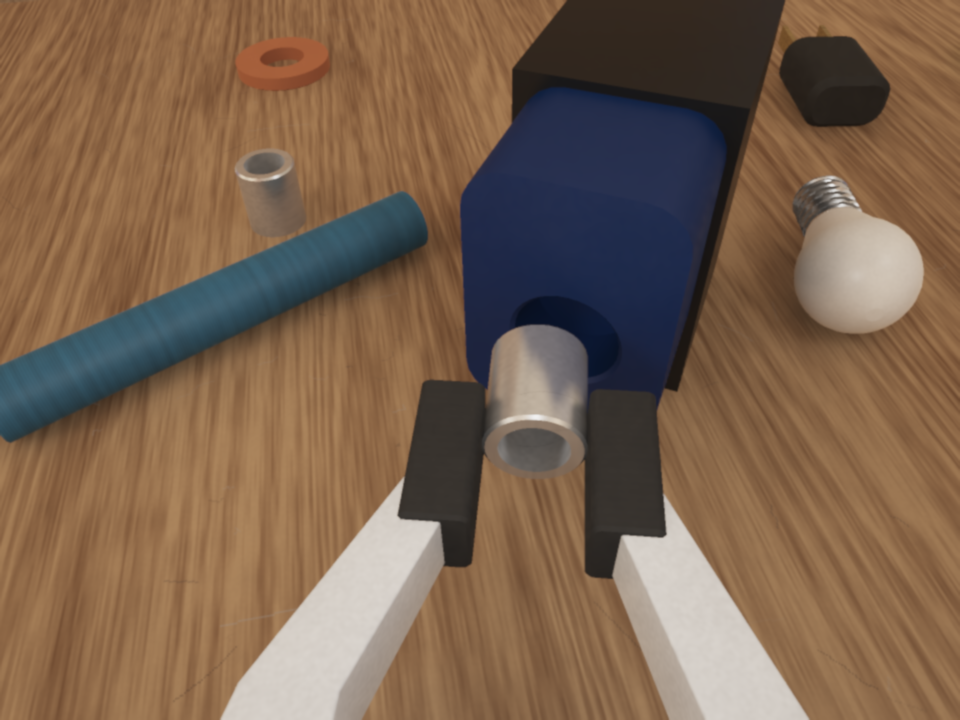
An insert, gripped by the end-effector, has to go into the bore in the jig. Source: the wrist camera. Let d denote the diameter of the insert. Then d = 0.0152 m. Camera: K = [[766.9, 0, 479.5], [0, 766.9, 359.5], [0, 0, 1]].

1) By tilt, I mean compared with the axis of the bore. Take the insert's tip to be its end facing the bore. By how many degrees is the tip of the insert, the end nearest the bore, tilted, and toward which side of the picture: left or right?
16° to the left
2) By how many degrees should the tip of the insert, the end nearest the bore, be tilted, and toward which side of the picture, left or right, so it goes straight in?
16° to the right
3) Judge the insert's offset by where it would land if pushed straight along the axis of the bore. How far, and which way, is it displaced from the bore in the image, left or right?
2.5 mm left
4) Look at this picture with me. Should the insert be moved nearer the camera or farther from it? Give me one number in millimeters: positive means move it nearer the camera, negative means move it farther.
-2.7 mm
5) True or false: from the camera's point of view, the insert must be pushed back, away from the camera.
True
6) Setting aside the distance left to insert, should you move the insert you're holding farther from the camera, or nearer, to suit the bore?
Farther
